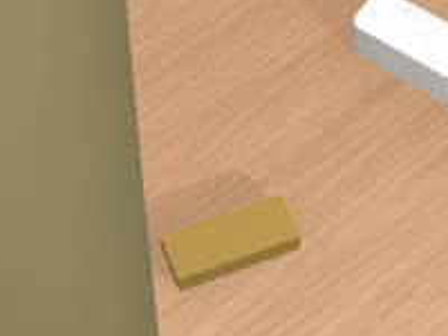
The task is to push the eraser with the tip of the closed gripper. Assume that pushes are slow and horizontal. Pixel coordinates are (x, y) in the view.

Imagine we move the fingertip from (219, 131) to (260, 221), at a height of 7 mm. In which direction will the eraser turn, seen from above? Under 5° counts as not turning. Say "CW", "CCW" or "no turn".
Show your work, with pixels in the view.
In the view, it goes mostly down.
The center of mass is at (230, 242).
The push's line passes right of the center of mass.
Pushing down, right of the center of mass, turns it clockwise.
Answer: CW
